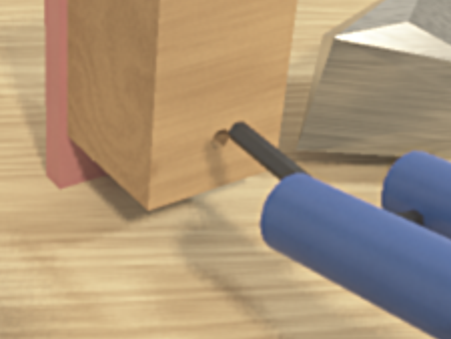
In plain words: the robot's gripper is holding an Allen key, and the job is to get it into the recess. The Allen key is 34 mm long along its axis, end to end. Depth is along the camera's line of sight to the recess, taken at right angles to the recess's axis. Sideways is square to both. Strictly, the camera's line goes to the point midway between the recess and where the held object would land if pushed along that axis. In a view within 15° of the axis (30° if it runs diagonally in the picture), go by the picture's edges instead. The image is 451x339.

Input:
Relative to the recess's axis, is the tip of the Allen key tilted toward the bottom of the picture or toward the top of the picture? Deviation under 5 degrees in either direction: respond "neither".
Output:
neither
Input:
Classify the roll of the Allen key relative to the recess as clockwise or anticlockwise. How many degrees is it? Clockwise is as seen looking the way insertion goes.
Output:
Can't tell exactly from this view: probably between 36 degrees clockwise and 2 degrees clockwise. A closer look or another angle would help.
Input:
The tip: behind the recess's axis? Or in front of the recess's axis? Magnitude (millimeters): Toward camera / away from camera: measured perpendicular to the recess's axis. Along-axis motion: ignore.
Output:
in front, 10.9 mm
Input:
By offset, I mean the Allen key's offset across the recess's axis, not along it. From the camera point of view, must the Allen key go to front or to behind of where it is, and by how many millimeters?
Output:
To behind, 10.9 mm
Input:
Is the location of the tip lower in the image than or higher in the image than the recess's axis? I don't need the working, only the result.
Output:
higher
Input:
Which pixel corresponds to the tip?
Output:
(236, 129)
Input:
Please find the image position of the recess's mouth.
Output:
(220, 139)
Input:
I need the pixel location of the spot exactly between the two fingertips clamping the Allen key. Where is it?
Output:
(345, 196)
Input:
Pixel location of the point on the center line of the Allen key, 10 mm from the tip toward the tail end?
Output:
(271, 159)
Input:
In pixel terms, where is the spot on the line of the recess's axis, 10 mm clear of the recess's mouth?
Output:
(253, 164)
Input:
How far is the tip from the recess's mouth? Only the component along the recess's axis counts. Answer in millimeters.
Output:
11.3 mm
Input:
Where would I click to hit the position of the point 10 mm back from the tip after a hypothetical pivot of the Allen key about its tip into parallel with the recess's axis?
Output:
(272, 157)
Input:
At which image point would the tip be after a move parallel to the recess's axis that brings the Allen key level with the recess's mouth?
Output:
(198, 100)
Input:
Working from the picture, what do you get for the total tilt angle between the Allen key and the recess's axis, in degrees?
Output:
2 degrees
